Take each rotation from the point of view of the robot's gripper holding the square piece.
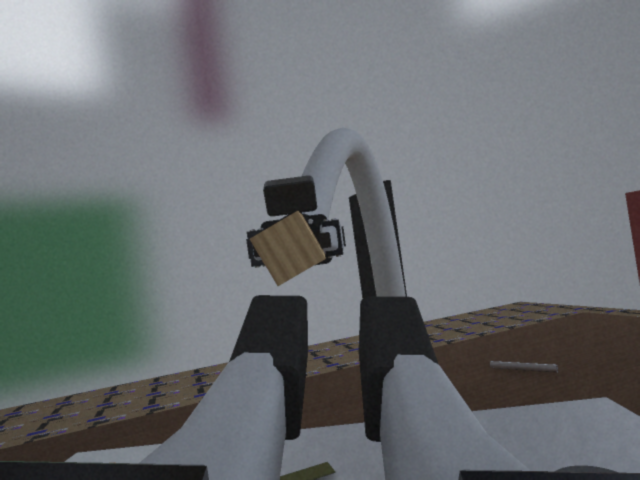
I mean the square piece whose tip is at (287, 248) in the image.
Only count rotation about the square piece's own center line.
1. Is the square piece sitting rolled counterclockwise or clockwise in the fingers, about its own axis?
clockwise
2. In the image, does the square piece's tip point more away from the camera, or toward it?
toward
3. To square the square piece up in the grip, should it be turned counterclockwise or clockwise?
counterclockwise
